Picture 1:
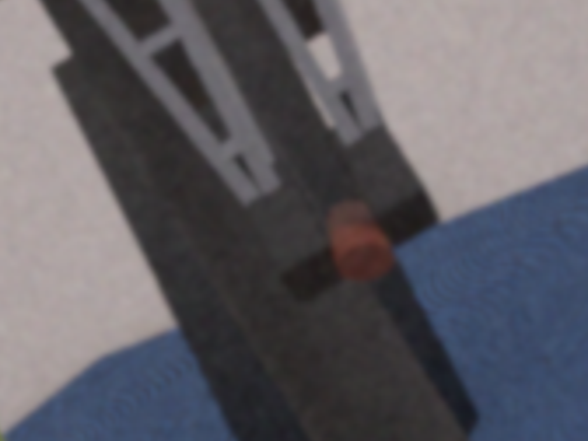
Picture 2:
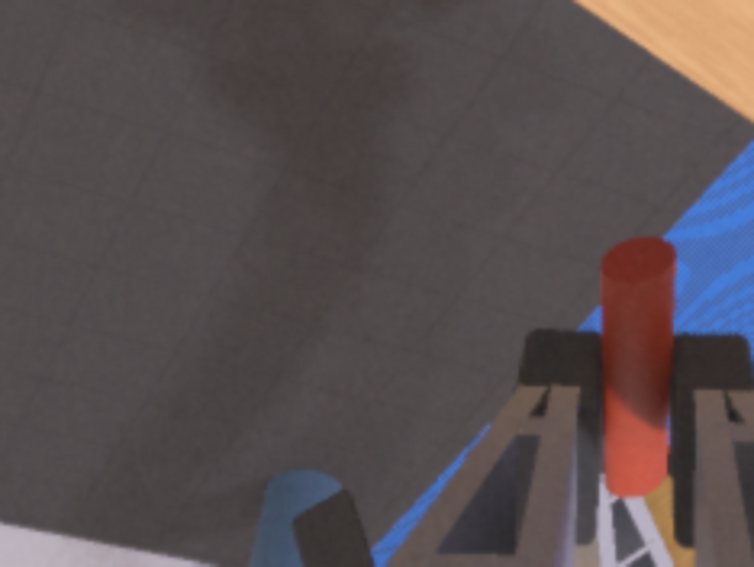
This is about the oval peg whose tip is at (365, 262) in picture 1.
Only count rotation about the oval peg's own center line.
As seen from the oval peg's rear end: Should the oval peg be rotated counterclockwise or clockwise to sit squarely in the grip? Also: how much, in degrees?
17 degrees clockwise
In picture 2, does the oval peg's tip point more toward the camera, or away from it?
away
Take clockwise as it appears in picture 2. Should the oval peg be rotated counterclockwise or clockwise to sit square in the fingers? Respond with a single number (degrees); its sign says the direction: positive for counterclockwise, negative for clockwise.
-17
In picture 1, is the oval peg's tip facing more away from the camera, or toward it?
toward
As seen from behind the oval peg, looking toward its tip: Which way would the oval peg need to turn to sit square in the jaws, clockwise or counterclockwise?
clockwise
